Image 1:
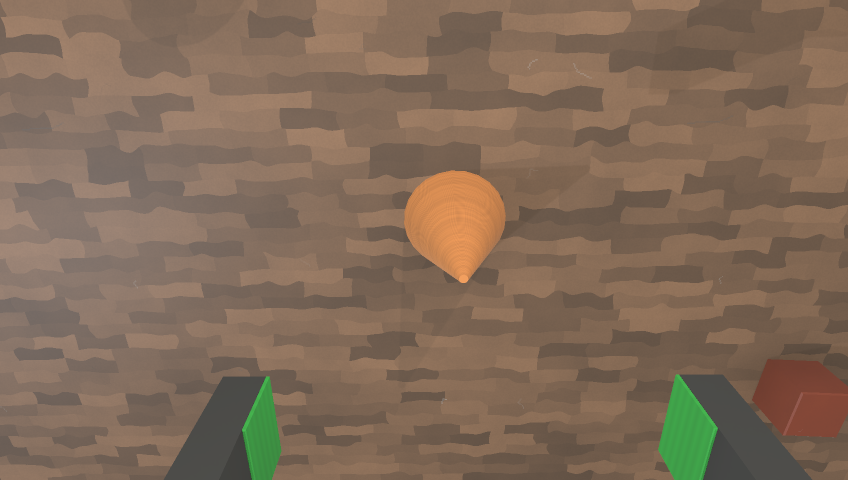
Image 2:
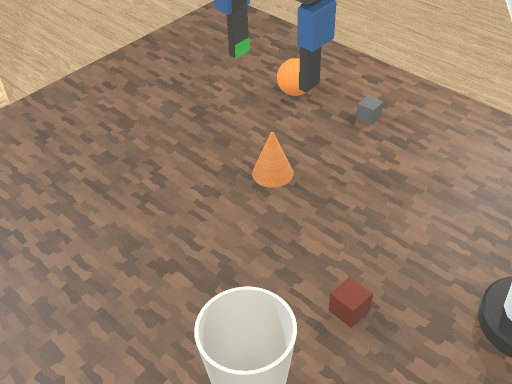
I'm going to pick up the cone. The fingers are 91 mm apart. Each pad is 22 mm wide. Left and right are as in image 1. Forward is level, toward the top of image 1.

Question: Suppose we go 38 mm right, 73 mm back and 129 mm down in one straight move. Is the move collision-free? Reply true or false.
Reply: true
